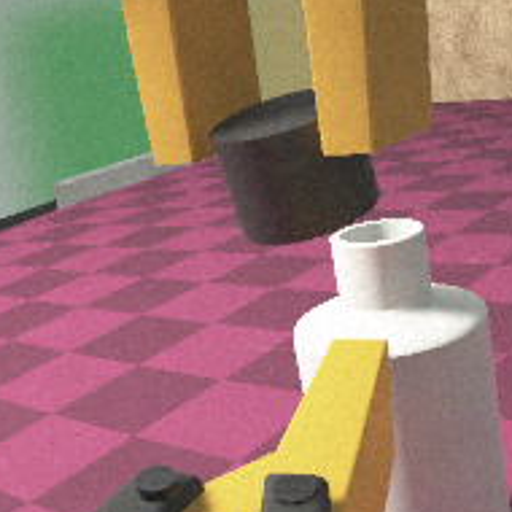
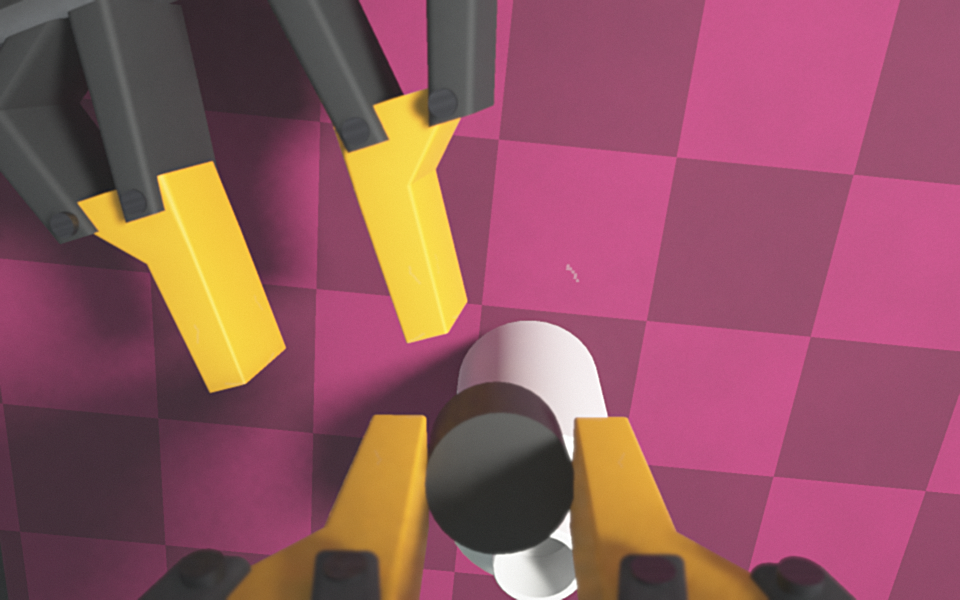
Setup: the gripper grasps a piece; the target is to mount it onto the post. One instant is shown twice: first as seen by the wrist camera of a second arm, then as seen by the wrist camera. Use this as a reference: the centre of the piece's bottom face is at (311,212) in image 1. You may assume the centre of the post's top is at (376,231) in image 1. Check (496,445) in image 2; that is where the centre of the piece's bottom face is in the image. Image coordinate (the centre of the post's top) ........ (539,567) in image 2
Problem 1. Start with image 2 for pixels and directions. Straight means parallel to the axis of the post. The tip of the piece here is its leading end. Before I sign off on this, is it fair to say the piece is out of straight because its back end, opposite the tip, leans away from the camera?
No
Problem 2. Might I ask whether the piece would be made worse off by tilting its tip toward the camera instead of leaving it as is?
No
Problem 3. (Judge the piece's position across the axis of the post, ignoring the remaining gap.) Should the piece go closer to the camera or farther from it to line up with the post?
Farther
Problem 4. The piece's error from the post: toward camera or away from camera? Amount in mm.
Toward camera, 36.0 mm.
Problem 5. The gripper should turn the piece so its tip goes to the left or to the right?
So the tip goes to the right.
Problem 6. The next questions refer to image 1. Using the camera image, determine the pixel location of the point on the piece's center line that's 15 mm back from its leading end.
(283,120)
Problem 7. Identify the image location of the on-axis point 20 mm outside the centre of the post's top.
(362,129)
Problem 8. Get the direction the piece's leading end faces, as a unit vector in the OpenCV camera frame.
[0.21, 0.89, 0.40]
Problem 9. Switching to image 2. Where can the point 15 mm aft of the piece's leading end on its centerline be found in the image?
(499,481)
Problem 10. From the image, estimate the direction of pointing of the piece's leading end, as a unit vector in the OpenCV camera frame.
[-0.02, -0.18, 0.98]
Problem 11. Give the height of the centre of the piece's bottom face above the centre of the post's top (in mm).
13.5 mm
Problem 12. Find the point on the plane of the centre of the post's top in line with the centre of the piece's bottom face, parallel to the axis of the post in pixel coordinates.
(496,405)
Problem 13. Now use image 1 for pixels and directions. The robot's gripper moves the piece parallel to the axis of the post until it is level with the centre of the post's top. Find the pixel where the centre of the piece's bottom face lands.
(325,296)
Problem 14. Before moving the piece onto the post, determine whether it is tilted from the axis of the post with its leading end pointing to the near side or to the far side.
far side
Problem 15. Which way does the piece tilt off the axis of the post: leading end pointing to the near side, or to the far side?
far side
